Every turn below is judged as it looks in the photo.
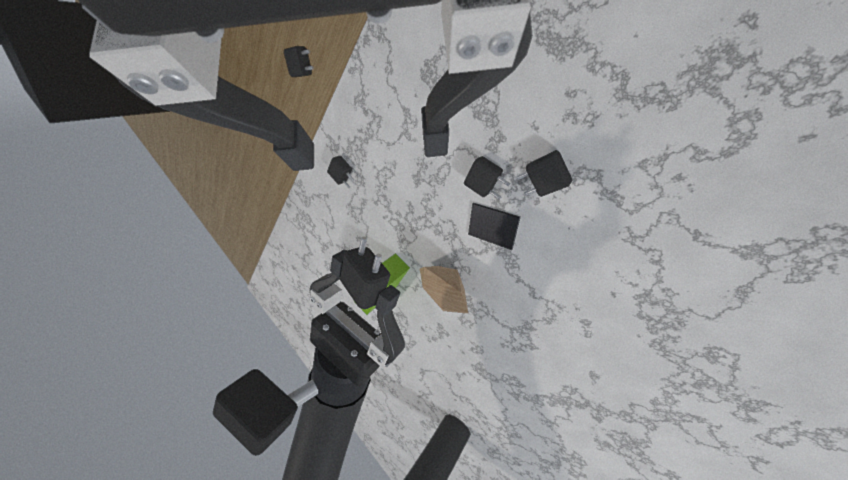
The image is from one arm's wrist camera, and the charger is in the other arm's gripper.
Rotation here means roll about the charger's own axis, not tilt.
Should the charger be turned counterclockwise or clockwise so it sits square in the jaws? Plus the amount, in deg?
15 degrees counterclockwise
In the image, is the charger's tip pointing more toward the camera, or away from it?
Toward
